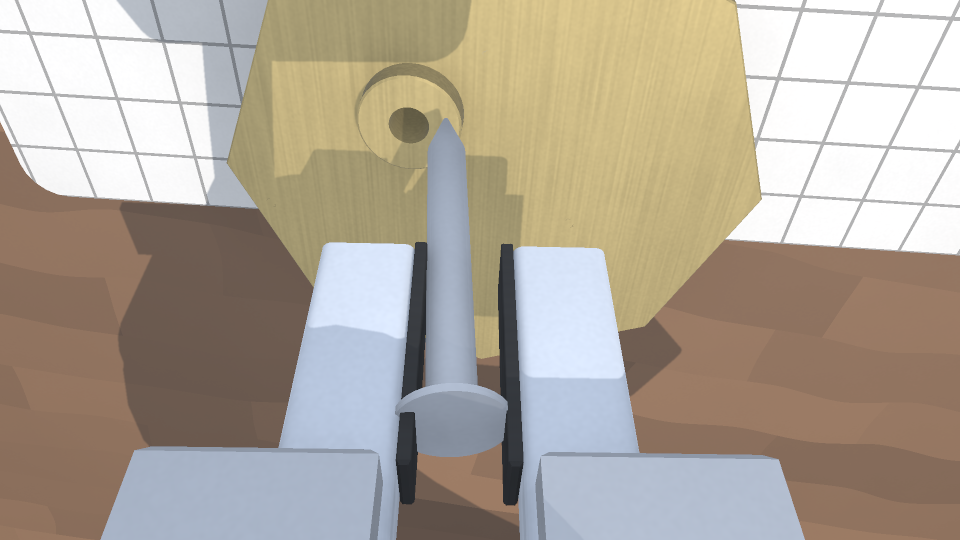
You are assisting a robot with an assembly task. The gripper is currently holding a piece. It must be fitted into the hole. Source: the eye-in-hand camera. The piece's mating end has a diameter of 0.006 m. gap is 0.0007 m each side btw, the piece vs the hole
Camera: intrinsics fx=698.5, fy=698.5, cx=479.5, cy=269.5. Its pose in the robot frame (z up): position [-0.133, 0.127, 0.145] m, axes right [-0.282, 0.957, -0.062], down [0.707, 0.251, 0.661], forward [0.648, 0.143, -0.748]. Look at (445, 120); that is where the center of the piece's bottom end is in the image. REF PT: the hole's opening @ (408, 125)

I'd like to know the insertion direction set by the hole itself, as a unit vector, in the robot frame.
[0.00, 0.00, -1.00]
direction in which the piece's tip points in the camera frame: [-0.05, -0.71, 0.70]

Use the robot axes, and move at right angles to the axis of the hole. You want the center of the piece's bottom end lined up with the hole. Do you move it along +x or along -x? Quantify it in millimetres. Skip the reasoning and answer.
8 mm +x

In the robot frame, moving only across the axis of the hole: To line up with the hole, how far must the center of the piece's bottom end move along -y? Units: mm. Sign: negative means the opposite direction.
6
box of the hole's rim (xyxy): [388, 107, 428, 143]

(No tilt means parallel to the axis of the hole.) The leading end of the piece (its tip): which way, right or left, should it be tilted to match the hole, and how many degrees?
Right, 7.0°

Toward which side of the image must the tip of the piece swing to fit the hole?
Right
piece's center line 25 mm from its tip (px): (447, 218)

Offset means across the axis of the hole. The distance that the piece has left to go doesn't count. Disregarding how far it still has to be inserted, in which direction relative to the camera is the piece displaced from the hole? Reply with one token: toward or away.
toward

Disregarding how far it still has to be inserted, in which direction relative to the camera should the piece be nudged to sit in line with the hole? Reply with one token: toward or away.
away

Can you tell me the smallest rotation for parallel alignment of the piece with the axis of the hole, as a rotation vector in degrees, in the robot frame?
[7, -2, 0]

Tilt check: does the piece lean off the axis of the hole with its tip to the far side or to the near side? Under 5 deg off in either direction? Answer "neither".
neither
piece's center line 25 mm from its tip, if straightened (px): (428, 208)
